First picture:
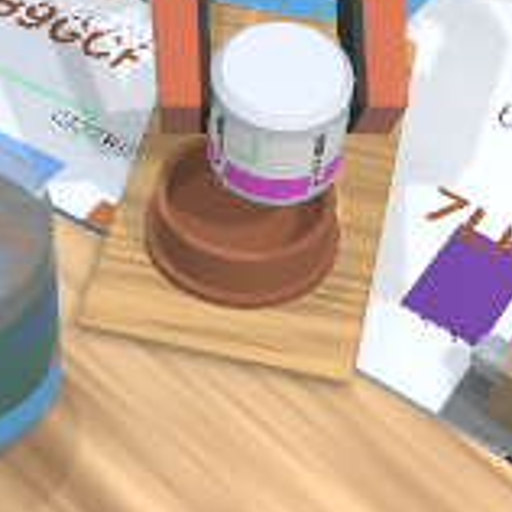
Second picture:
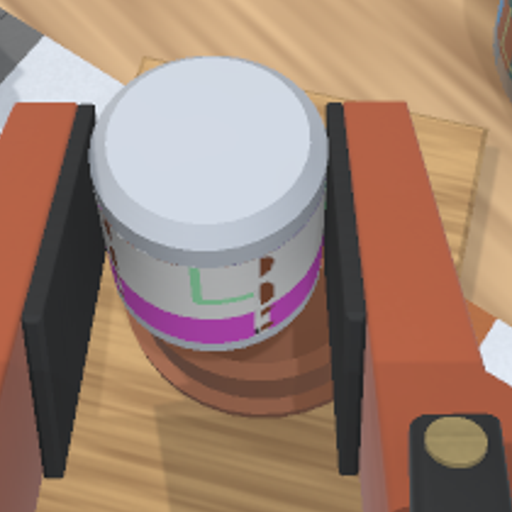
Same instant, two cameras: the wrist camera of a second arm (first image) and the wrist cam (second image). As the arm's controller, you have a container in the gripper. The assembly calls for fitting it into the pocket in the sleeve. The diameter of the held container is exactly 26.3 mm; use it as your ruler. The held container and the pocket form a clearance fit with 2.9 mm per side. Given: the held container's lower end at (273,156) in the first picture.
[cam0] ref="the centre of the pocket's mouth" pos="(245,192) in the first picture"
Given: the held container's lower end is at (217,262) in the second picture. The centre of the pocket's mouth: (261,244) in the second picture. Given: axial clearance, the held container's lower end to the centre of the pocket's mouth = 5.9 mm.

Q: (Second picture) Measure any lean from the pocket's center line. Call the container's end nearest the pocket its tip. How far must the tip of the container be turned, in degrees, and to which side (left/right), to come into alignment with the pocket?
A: 3.8 degrees, right

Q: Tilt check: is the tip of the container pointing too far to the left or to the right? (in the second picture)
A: left

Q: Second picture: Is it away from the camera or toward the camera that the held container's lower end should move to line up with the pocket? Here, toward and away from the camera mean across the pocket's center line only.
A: away

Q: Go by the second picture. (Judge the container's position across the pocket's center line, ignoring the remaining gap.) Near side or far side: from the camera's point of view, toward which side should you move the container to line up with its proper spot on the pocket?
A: Far side

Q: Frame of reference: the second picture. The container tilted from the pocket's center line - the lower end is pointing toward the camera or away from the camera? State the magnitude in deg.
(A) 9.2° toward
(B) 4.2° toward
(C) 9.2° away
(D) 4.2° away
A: A

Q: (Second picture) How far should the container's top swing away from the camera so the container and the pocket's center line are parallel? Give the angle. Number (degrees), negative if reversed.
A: -9.2
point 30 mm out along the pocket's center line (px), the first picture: (258,79)
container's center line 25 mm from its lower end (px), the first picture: (282,76)
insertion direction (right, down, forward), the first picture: [-0.01, 0.48, 0.88]
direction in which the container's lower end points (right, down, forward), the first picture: [0.03, 0.32, 0.95]
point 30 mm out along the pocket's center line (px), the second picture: (249,148)
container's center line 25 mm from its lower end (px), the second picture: (209,150)
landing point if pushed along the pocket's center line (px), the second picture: (221,278)
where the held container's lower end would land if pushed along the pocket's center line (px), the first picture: (271,176)
